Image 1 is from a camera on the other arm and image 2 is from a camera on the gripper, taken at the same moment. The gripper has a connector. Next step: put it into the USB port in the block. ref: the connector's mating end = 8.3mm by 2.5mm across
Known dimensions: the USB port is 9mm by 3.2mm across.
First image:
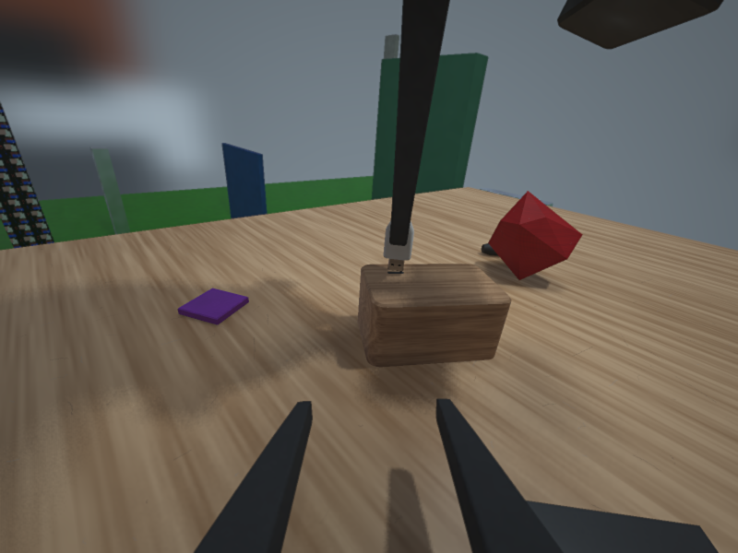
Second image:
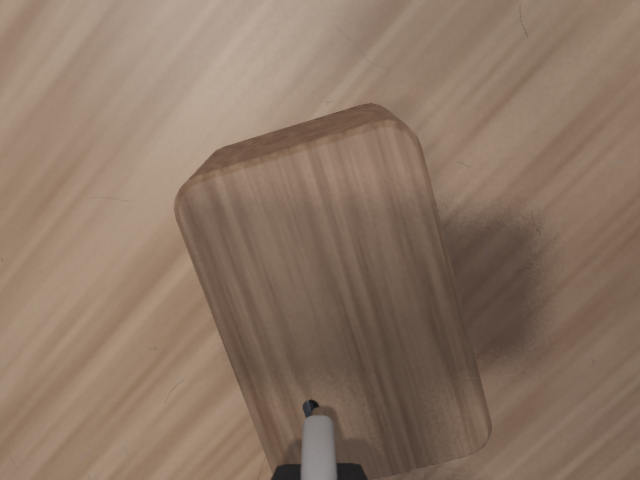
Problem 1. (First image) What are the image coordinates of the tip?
[395, 269]
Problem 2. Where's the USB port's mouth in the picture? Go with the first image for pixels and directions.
[395, 272]
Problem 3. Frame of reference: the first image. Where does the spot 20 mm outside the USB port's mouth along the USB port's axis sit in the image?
[399, 236]
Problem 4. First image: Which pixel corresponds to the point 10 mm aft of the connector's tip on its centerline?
[397, 252]
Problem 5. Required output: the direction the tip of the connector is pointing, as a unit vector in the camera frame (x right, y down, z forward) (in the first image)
[-0.08, 0.89, 0.46]
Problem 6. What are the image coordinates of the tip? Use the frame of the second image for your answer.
[318, 425]
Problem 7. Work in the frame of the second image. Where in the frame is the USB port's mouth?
[315, 419]
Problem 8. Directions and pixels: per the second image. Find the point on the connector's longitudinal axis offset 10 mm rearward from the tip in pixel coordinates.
[318, 458]
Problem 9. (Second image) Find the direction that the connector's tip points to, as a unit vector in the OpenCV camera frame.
[-0.01, -0.29, 0.96]
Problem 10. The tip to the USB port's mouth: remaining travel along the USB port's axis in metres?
0.0018 m
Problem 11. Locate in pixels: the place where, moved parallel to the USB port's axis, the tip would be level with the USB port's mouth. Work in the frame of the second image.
[318, 420]
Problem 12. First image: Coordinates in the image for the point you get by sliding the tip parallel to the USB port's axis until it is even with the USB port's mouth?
[395, 272]
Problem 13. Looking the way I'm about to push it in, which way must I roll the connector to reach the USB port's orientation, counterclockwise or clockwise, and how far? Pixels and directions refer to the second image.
Counterclockwise, 16.0°.
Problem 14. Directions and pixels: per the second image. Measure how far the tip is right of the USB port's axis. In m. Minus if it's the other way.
0.0006
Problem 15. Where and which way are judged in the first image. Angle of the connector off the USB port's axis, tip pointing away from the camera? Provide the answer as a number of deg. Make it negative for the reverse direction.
0.0
